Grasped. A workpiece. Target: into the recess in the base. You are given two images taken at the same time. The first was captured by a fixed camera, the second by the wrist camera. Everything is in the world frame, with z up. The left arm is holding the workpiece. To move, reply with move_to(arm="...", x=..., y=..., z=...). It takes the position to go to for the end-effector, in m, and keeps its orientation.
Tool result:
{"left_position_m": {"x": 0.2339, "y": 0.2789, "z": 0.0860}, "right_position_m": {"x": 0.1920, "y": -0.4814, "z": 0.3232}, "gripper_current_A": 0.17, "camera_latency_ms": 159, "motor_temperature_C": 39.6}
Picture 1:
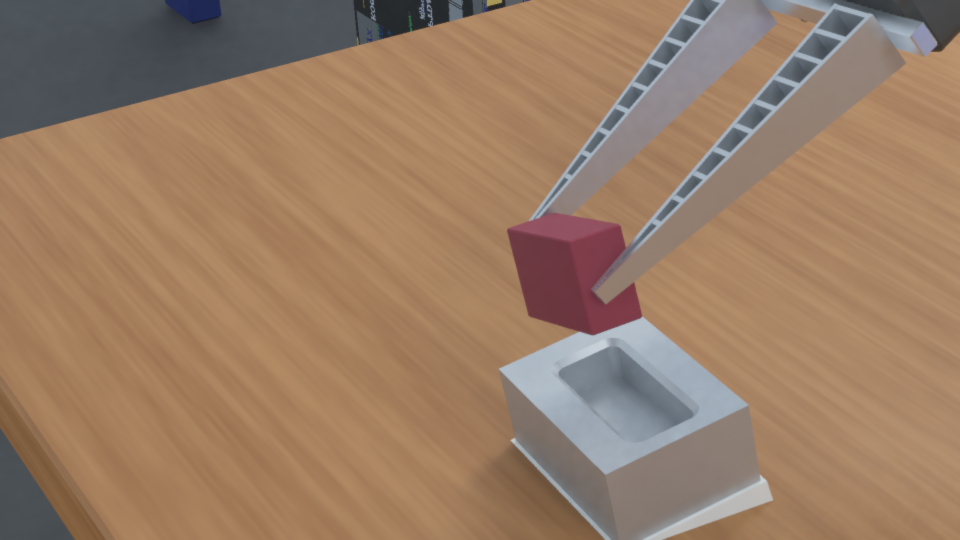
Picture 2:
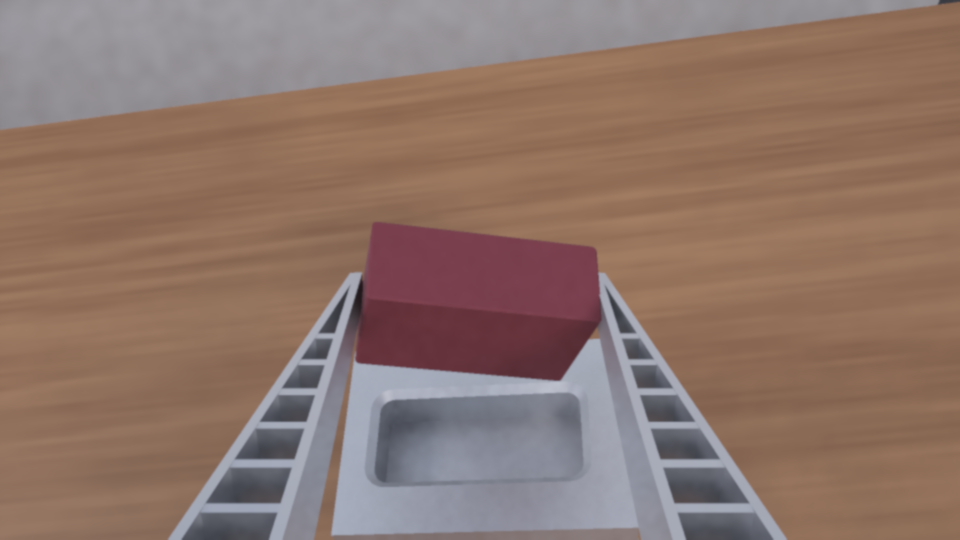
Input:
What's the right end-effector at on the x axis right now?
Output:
0.1920 m
